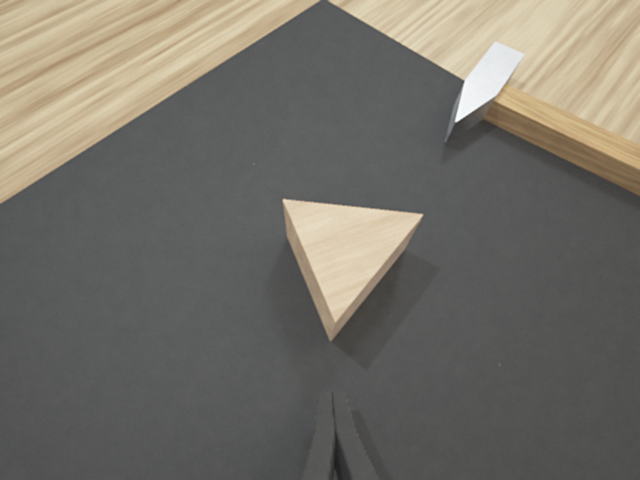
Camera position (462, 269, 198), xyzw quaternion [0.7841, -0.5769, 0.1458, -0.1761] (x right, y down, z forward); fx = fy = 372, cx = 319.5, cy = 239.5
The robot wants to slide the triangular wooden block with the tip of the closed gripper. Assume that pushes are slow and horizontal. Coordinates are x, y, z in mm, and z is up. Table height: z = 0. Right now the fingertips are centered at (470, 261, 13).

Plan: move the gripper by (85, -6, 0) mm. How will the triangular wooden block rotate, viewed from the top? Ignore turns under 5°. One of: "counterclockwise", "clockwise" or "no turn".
counterclockwise

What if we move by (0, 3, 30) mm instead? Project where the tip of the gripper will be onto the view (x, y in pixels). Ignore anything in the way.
(327, 404)

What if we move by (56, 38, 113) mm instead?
(274, 120)

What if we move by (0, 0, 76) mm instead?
(346, 400)

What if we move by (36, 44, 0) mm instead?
(267, 307)

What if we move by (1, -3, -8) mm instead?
(337, 411)
